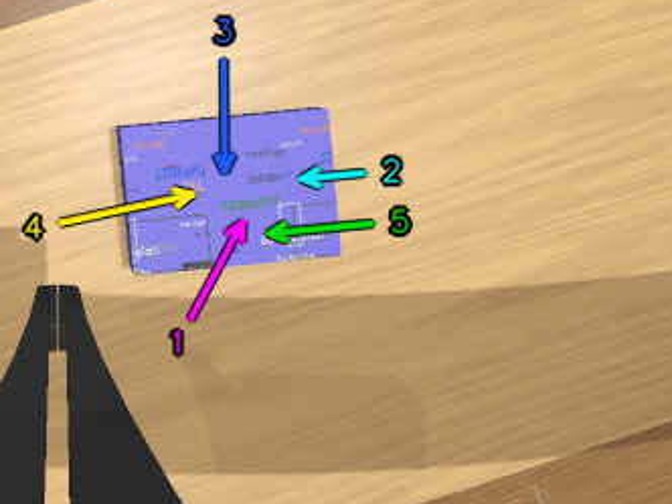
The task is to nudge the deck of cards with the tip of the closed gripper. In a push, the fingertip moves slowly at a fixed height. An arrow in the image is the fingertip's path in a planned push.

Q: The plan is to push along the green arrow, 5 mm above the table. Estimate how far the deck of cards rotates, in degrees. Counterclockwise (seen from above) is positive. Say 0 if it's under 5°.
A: -17
